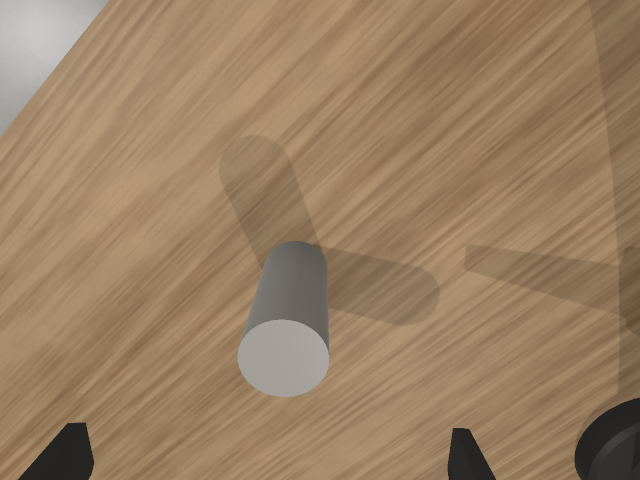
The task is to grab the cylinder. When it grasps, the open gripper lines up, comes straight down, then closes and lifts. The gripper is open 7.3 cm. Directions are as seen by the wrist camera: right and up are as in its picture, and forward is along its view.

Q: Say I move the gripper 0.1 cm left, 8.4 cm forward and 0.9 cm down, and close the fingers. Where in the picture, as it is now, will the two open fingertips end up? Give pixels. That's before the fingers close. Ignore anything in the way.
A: (195, 368) and (384, 370)

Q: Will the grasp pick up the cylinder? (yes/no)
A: no

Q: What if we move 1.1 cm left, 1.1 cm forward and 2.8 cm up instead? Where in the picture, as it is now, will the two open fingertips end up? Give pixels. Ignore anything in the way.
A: (68, 298) and (389, 303)
